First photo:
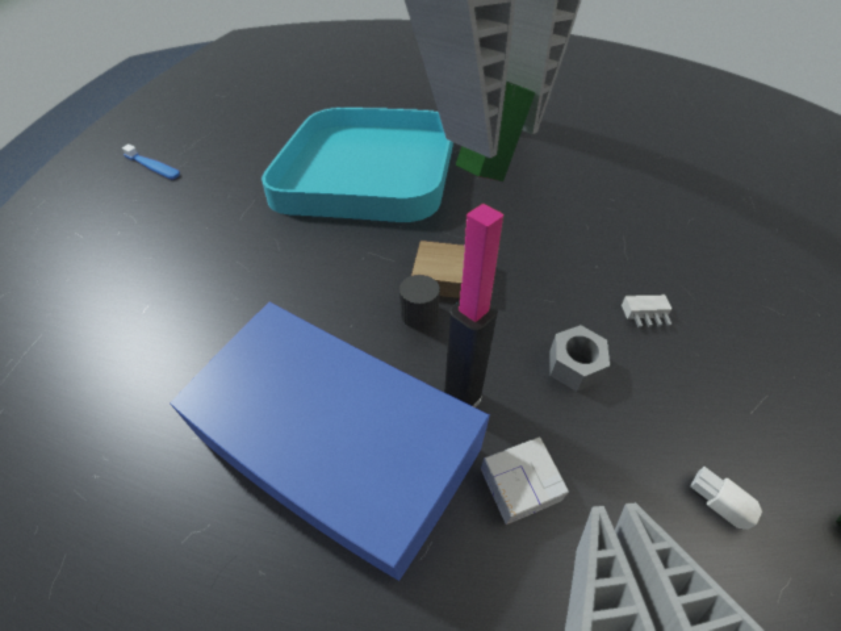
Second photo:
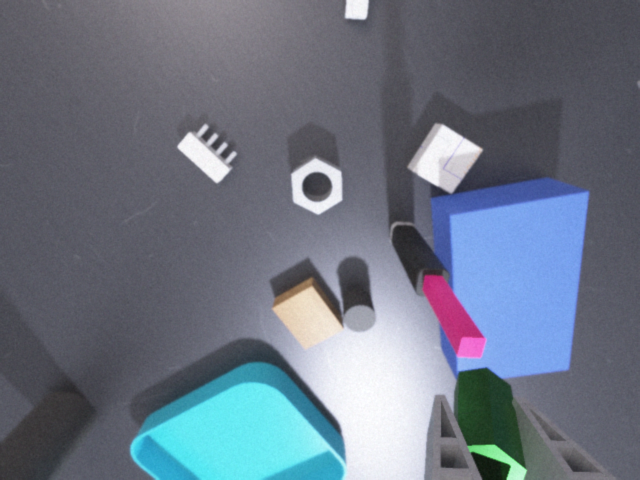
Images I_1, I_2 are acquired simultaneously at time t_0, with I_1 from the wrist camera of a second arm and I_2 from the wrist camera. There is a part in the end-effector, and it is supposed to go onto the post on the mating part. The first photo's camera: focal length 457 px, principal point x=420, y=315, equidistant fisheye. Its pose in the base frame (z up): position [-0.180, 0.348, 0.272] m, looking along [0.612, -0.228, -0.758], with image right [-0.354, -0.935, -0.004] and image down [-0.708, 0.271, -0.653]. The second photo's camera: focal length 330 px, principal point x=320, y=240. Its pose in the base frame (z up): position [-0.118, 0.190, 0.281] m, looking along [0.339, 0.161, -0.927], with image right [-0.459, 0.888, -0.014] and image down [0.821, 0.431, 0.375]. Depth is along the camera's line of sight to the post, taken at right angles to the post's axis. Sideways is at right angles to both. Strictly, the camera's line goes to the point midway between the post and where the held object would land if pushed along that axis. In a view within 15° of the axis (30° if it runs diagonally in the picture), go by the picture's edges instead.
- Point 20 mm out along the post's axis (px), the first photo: x=490, y=166

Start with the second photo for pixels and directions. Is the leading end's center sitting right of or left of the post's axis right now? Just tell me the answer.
Left

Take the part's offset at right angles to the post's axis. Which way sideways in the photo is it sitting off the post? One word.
left

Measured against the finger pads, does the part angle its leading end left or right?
Right
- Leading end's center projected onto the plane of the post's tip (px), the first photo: x=477, y=206
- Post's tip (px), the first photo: x=485, y=214
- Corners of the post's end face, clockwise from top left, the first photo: x=466, y=214, x=483, y=203, x=504, y=215, x=487, y=226

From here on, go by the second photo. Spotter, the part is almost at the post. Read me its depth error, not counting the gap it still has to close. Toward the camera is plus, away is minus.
-3.3 mm
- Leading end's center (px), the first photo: x=480, y=170
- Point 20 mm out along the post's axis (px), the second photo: x=496, y=388
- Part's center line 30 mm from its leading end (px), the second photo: x=486, y=464
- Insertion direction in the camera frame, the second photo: [0.01, -0.37, 0.93]
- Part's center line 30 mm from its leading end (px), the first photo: x=508, y=87
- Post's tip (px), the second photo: x=471, y=347

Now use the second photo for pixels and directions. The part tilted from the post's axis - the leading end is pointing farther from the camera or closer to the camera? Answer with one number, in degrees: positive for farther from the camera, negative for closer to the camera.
14

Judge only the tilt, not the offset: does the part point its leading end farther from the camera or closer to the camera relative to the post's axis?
Farther
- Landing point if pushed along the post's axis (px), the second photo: x=464, y=357

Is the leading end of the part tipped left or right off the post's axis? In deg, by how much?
Right, 17°

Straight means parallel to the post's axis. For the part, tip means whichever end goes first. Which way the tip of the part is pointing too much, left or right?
It points too much to the right.
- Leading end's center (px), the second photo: x=481, y=388

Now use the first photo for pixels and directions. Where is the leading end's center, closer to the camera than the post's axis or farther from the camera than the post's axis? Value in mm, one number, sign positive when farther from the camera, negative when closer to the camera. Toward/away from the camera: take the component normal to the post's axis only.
4.3

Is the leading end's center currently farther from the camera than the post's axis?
Yes
